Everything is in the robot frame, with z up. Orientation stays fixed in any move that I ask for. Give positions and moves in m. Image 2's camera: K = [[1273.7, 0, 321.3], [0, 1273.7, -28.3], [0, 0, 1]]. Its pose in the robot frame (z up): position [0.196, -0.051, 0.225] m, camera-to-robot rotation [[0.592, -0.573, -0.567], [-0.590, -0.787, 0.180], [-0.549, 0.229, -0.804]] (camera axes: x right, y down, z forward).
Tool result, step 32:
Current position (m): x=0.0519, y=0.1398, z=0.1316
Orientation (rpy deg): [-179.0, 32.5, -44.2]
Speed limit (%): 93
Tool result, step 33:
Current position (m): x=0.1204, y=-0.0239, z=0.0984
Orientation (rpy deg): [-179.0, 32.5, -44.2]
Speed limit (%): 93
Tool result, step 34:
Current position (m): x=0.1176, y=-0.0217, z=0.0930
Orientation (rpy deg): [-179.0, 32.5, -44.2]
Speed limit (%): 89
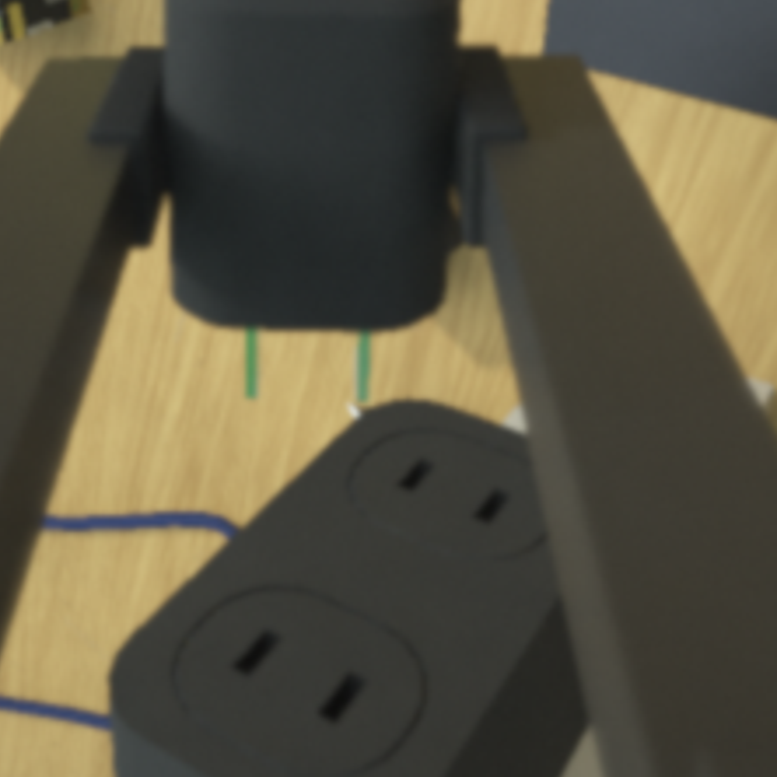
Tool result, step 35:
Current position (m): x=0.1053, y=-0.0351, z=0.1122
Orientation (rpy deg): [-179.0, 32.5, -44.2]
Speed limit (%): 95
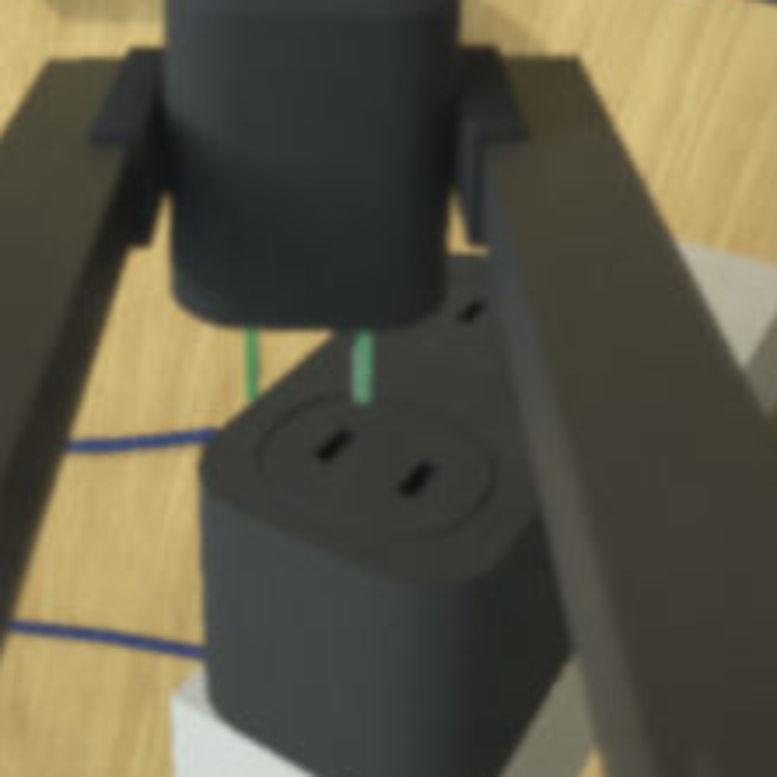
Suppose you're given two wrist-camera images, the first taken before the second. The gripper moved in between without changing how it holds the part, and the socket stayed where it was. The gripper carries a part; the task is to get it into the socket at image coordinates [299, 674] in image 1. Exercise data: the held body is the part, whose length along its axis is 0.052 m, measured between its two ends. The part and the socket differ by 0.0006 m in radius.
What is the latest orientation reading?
[-179.0, 32.5, -44.2]
